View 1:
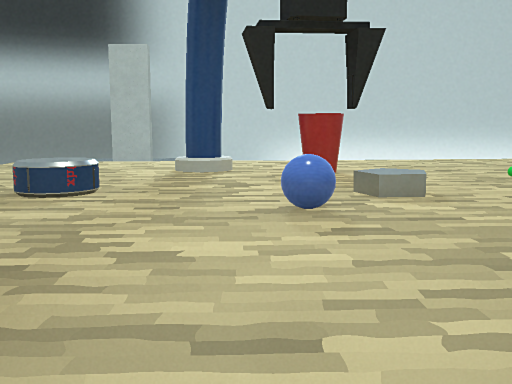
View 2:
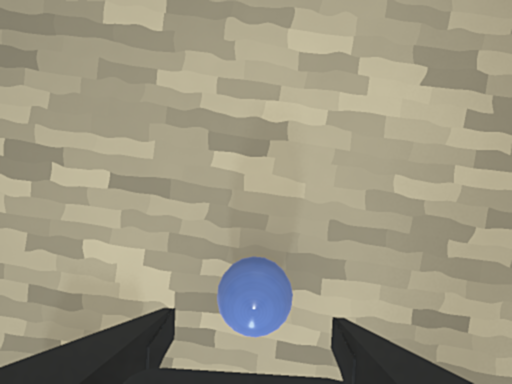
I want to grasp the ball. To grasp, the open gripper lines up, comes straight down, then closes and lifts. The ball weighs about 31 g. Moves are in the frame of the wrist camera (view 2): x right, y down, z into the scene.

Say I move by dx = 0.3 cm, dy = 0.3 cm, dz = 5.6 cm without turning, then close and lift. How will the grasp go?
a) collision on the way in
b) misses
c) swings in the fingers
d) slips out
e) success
e

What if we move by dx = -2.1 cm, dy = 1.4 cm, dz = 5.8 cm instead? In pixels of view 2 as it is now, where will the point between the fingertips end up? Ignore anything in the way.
[219, 304]

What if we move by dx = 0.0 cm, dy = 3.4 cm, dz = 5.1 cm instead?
[253, 345]

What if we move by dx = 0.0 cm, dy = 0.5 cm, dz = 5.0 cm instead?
[253, 295]

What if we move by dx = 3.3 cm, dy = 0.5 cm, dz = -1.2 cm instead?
[342, 358]
